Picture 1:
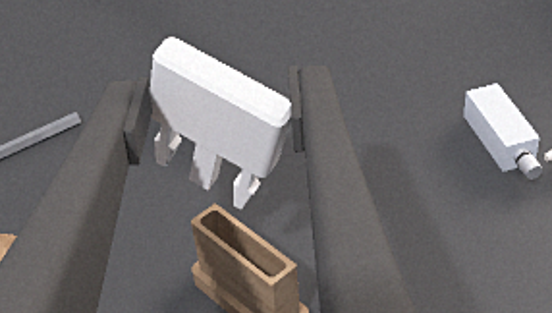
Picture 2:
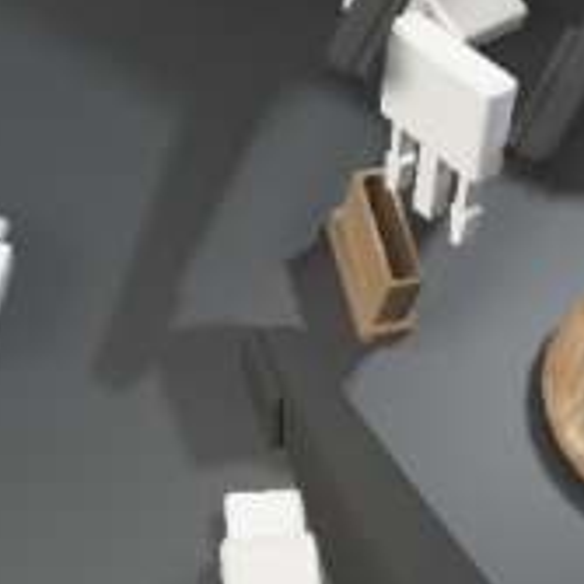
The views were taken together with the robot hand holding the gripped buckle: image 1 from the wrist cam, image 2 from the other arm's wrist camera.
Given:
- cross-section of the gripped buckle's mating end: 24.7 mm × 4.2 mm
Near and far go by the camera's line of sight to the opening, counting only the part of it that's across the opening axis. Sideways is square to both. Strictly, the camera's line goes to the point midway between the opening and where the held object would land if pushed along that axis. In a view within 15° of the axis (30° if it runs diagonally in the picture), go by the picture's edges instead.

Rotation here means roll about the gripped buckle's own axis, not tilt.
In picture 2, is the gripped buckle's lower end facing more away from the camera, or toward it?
away

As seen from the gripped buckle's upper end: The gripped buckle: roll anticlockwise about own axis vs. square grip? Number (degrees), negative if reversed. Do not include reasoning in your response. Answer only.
-31.1

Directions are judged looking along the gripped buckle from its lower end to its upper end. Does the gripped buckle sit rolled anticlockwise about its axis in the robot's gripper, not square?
yes

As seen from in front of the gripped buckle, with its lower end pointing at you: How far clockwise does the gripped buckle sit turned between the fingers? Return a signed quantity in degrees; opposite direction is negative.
-31.1
